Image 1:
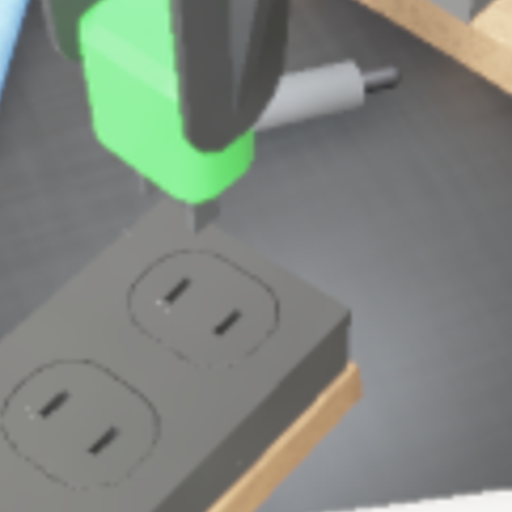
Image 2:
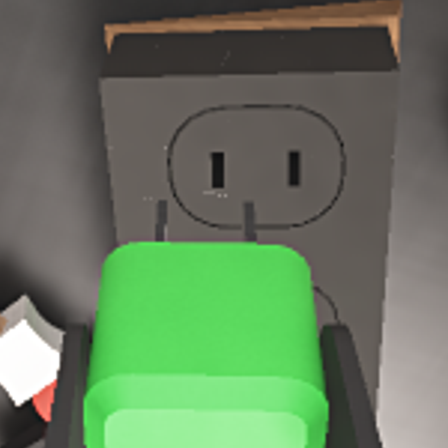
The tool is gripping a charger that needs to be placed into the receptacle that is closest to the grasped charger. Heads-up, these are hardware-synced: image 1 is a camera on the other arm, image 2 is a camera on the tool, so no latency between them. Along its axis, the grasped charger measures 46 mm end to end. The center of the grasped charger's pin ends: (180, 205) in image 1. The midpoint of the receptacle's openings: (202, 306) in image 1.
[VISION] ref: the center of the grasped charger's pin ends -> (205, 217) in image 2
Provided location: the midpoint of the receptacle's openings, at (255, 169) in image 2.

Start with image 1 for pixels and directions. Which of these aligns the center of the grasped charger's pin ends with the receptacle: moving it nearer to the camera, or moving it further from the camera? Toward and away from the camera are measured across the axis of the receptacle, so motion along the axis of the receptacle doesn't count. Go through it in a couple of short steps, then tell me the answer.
Image 1: leading end at (180, 205), receptacle at (202, 306)
Image 2: leading end at (205, 217), receptacle at (255, 169)
Let g be the gap along the axis, d the offset away from image 1's camera, and s the offset to the right in image 1
s ≈ -2.5 mm
In image 1 it looks 18.8 mm out along the axis: 0.62 g + 0.78 d + 0.01 s = 18.8
In image 2 it looks 7.3 mm out along the axis: 0.49 g - 0.59 d - 0.64 s = 7.3
Solving: g = 20.8 mm, d = 7.6 mm
Final answer: Nearer
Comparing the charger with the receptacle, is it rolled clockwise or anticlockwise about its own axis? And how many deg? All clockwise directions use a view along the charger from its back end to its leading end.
Clockwise, 4 degrees
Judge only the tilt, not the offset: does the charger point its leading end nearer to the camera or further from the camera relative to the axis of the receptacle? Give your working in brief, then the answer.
If it were straight, the charger would be seen about 43° from end-on
It's seen about 38° from end-on
Its back end leans 43 - 38 = 5° nearer to the camera, so its leading end points further from the camera
Final answer: Further
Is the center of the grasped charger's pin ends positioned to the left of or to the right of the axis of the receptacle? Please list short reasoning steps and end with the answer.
Leading end at (180, 205), receptacle at (202, 306)
Gap along the axis ≈ 20.7 mm
Pushed straight in, it lands at (187, 277)
Its miss has a component of 13.0 px to the left
Scale that way ≈ 5.14 px/mm
Offset = 13.0 / 5.14 = 2.5 mm
Final answer: Left
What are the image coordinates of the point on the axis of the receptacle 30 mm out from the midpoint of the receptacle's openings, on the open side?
(193, 200)
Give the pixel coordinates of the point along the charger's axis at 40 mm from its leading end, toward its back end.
(163, 53)
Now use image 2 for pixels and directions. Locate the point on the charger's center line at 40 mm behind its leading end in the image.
(204, 410)
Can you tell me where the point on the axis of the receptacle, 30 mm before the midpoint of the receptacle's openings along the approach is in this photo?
(252, 271)
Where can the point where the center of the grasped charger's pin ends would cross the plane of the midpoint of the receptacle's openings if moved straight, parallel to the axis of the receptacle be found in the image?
(212, 151)
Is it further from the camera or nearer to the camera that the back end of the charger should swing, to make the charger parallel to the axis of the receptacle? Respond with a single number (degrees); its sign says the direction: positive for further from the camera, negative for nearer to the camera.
-3
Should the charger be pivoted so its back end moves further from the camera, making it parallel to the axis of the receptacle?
No
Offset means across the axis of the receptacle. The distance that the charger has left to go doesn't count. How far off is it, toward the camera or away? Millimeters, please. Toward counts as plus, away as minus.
+2.9 mm
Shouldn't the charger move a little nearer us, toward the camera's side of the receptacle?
No
